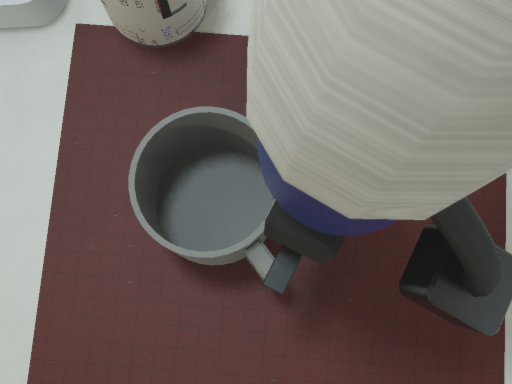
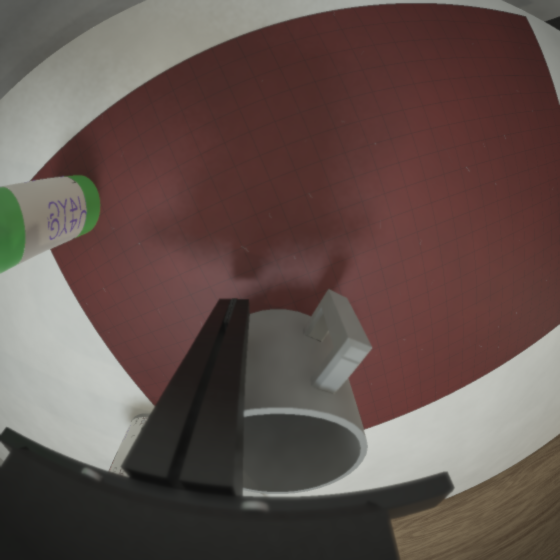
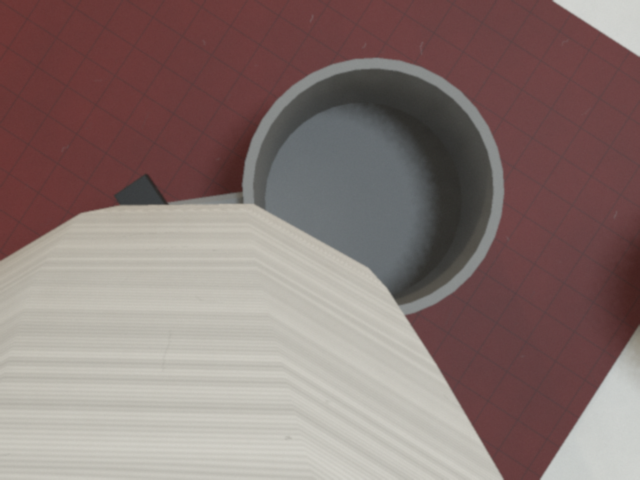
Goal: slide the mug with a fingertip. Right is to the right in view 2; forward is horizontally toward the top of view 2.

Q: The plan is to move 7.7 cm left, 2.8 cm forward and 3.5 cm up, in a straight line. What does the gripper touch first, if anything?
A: Nothing

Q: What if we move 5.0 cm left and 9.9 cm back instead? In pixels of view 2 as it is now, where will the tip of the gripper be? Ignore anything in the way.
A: (181, 421)

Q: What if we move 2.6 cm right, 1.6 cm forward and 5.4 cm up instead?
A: (294, 341)
